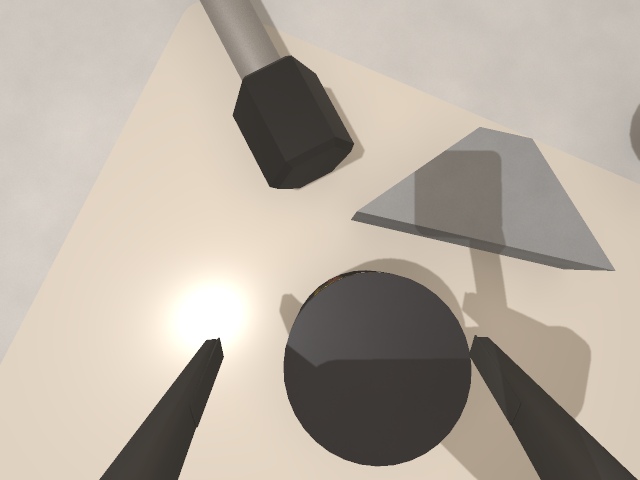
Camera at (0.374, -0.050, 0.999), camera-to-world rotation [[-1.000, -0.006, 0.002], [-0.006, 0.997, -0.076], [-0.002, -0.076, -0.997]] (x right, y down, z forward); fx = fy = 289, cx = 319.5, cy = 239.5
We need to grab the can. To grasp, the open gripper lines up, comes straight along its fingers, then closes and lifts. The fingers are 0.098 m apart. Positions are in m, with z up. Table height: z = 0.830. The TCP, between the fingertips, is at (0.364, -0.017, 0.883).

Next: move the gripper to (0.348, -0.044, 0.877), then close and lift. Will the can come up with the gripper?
No.

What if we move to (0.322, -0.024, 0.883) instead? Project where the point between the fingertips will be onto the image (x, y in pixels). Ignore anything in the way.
(451, 327)

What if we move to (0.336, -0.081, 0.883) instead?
(415, 185)

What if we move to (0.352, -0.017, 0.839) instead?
(360, 322)

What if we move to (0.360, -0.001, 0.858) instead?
(349, 364)
